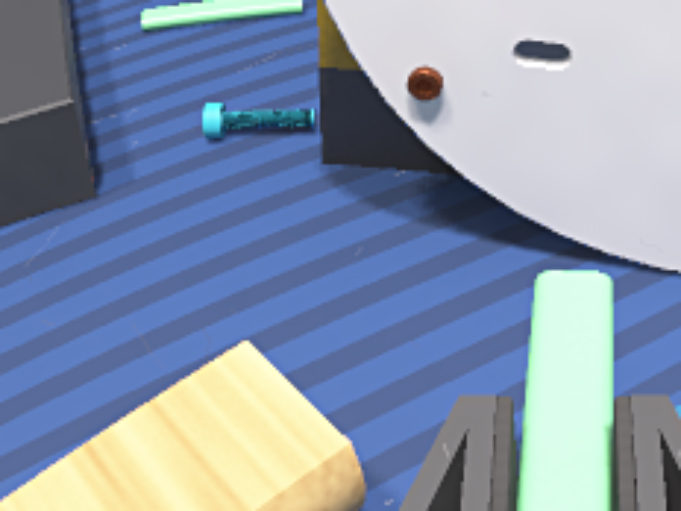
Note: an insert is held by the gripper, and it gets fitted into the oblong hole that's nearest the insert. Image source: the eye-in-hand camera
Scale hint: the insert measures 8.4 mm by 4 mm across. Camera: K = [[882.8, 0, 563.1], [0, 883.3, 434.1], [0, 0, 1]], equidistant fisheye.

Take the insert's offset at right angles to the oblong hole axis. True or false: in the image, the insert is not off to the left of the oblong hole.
True
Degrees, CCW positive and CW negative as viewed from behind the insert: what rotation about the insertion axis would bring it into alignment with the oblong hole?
-8.3°
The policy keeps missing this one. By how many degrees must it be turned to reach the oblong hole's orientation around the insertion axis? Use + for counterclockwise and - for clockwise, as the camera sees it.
-8.3°
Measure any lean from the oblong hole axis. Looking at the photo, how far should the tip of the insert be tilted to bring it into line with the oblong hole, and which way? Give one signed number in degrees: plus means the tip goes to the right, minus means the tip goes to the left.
-1.5°
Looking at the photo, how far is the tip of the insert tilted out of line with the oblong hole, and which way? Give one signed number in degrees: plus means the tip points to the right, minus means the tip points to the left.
1.5°
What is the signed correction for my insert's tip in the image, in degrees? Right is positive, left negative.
-1.5°
